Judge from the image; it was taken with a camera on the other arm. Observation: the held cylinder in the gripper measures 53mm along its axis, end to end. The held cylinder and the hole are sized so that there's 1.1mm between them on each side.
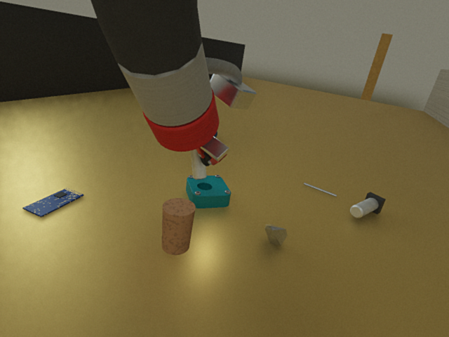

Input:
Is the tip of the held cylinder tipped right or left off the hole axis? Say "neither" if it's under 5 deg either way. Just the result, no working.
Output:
right
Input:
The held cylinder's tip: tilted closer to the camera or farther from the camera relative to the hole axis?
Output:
closer
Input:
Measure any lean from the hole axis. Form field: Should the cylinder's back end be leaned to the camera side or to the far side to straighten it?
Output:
The back end should be leaned 12° to the camera side.
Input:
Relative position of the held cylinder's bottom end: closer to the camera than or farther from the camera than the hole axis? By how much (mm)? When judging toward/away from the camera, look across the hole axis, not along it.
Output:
Unclear from this view: probably between 6.0 mm closer and 5.0 mm farther. I'd look again from closer, or from another side.
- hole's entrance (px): [204, 186]
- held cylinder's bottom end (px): [200, 178]
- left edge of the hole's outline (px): [197, 185]
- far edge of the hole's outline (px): [205, 182]
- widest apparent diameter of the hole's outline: 15 px
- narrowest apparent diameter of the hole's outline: 7 px
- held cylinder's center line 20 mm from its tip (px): [198, 161]
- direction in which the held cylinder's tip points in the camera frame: [0.07, 0.98, 0.20]
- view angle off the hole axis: 62 deg
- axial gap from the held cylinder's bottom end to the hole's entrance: 8.5 mm
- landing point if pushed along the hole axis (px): [199, 184]
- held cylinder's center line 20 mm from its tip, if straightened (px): [201, 162]
